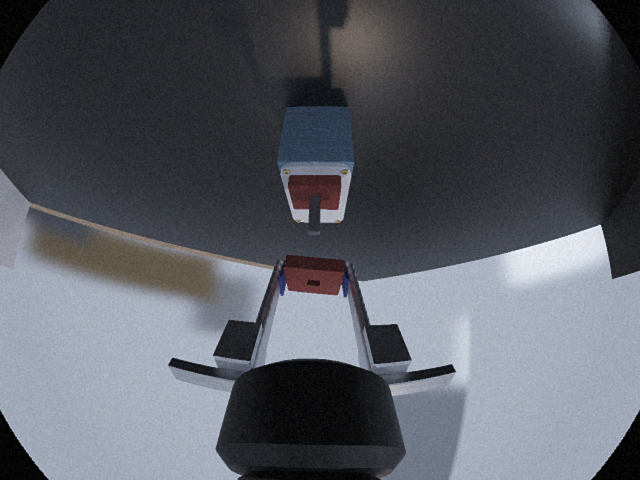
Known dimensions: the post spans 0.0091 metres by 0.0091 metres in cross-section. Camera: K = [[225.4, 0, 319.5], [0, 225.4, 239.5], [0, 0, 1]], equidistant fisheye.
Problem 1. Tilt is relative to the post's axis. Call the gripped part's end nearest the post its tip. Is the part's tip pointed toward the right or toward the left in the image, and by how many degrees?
Toward the right, 4°
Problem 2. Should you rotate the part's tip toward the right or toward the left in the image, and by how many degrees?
Toward the left, 4°
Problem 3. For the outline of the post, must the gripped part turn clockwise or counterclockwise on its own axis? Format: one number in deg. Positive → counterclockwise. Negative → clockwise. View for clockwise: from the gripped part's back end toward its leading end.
+3
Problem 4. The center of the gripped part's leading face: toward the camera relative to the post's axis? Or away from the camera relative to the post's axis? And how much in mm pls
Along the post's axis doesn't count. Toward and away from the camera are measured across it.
Unclear from this view: probably between 4 mm toward and 5 mm away. I'd look again from closer, or from another side.
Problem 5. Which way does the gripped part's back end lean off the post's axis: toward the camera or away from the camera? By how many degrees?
toward, 17°
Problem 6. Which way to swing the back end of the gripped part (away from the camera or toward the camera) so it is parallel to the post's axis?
away
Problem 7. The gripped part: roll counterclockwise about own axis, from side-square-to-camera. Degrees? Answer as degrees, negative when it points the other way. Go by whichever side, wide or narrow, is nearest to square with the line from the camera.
+1
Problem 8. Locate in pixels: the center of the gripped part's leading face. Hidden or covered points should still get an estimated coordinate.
x=314, y=271
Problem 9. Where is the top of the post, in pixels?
x=314, y=233
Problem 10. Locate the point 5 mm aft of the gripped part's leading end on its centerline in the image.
x=314, y=277
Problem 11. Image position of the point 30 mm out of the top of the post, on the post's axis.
x=313, y=271
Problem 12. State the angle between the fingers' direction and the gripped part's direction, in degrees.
33°
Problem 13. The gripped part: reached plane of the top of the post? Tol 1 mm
no
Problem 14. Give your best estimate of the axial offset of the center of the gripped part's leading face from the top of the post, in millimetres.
29 mm
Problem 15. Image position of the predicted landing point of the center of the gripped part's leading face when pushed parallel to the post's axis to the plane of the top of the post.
x=315, y=235
